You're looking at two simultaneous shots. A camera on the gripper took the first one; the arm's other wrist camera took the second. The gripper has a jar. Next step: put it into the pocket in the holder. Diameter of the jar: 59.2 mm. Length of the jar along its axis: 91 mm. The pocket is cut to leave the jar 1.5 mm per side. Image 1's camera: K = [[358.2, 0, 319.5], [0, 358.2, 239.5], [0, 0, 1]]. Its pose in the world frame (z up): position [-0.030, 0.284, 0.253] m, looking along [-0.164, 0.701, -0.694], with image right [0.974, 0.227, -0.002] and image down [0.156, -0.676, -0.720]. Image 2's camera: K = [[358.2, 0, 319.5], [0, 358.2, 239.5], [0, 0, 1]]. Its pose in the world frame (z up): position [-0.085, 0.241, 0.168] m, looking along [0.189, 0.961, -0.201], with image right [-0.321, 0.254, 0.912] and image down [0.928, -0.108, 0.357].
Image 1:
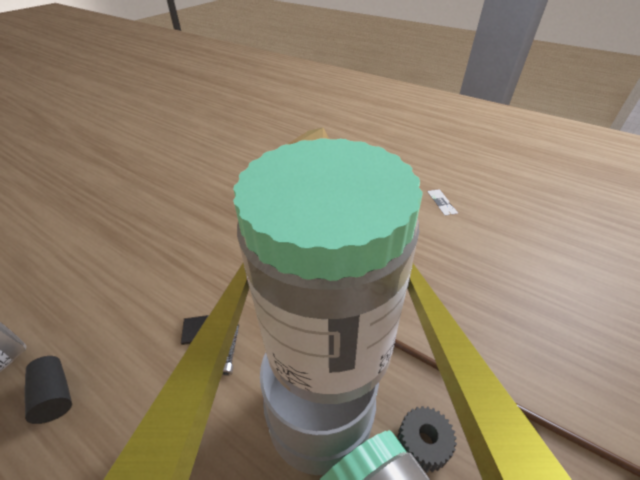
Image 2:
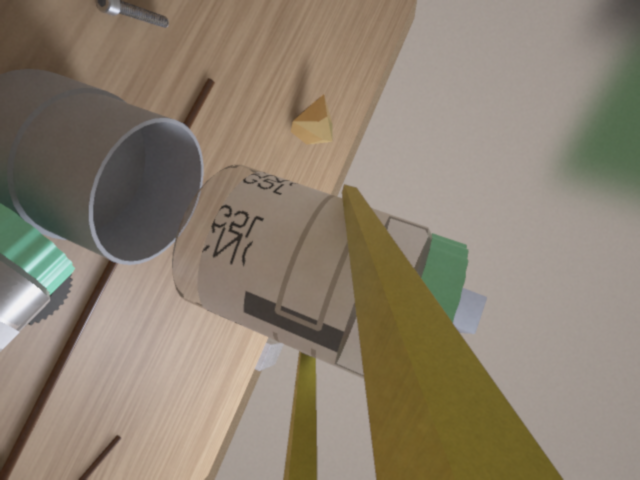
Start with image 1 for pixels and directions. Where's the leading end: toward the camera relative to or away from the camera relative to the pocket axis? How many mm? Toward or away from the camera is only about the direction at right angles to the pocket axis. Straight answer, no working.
toward, 3 mm
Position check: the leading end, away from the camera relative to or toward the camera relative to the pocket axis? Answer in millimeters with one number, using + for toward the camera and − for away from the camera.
3
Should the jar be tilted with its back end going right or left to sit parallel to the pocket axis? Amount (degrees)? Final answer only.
right, 1°
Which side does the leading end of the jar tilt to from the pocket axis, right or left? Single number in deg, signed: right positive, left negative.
1
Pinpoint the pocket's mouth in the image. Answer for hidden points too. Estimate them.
[319, 370]
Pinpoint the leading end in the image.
[328, 342]
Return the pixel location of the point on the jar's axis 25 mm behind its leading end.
[328, 312]
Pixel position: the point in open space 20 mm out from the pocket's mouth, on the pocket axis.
[319, 351]
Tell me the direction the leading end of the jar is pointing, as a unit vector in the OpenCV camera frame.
[0.02, 0.72, 0.69]
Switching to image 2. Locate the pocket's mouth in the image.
[156, 194]
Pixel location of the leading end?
[217, 233]
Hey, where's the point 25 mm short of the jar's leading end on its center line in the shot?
[272, 253]
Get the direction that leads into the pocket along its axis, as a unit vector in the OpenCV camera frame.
[-0.91, -0.36, 0.20]
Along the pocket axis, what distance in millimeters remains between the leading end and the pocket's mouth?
34 mm
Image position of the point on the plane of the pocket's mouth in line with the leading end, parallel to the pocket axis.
[151, 205]
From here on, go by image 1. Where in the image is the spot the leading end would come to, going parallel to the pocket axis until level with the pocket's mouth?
[327, 374]
